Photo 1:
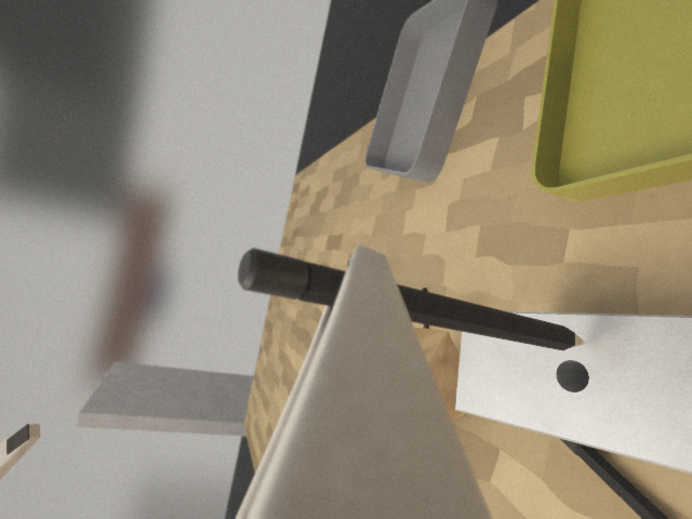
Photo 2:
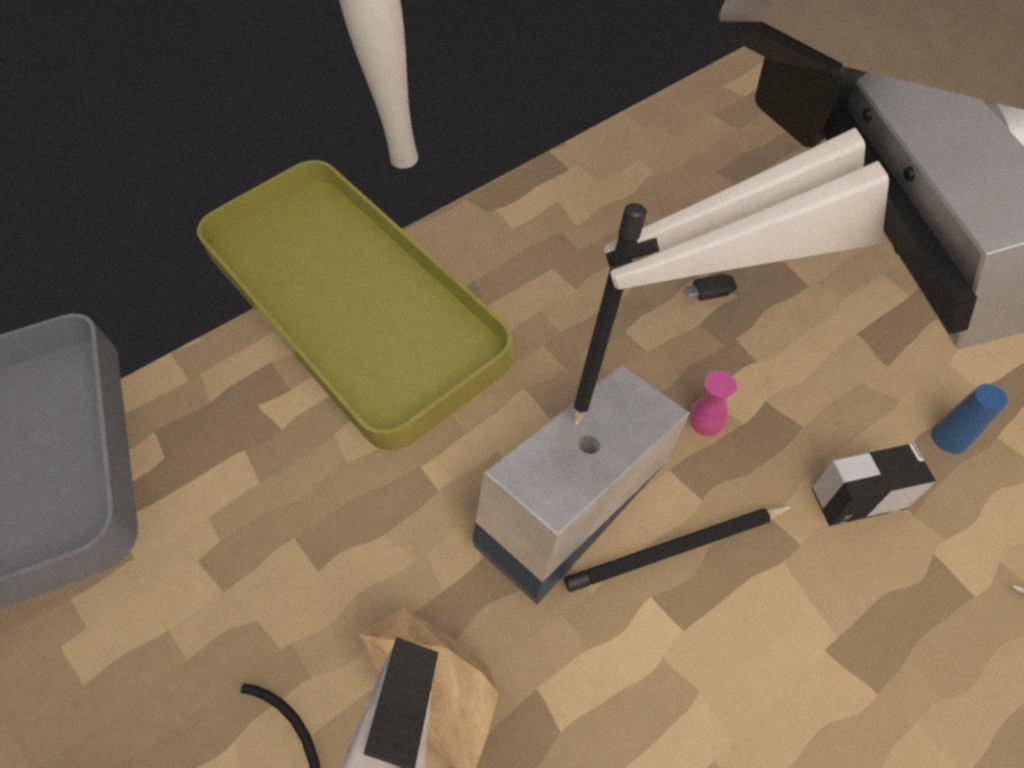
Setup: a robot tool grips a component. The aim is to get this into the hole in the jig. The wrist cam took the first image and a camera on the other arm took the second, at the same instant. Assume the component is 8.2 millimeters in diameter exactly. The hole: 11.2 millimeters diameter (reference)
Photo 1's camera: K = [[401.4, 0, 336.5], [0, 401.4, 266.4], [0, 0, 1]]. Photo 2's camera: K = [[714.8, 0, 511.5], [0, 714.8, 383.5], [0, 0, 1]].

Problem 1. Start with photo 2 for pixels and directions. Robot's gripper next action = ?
Tilt the component's back end 2.1 degrees away from the camera, pivoting on its leading end. Move the component 8.8 mm right and 9.1 mm towards the camera. Then guide it straight in.
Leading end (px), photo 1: x=584, y=343
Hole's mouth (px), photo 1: x=572, y=376
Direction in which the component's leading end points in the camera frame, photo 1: [0.83, 0.21, 0.52]
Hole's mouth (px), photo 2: x=588, y=444
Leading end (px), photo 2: x=576, y=424
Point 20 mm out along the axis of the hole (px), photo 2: x=597, y=417
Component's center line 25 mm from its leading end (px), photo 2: x=585, y=390
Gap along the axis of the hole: 1.1 mm
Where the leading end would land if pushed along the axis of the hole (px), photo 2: x=575, y=425
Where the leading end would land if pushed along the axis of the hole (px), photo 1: x=586, y=343
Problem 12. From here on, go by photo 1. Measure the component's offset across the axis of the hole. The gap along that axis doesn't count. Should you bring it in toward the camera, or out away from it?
Out away from it
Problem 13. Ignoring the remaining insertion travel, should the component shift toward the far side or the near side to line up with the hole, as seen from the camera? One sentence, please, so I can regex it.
It should shift toward the far side.
